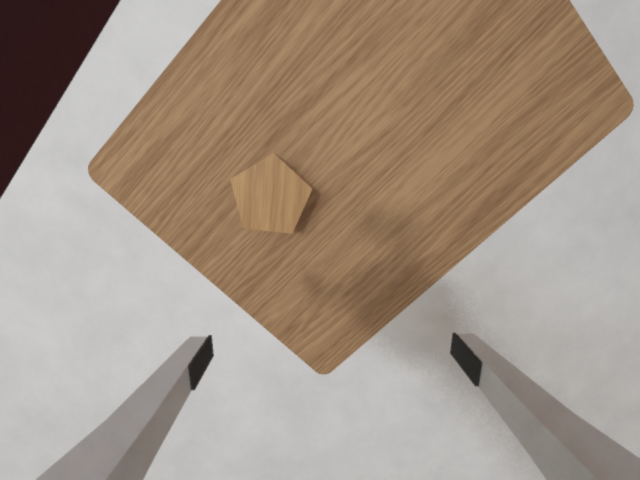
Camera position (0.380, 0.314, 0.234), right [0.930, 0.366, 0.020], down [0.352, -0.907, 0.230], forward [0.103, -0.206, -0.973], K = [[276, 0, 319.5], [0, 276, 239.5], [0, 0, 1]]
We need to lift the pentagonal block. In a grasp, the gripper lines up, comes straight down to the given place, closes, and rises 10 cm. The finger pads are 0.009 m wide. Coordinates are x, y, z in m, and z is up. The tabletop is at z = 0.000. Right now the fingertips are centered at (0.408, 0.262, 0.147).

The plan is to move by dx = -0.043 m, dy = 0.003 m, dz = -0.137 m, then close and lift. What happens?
It's held firmly, and lifts cleanly.

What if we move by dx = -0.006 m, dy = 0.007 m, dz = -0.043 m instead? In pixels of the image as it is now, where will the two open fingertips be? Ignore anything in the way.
(235, 277) and (405, 276)

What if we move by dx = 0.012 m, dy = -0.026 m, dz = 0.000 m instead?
(223, 410) and (446, 407)
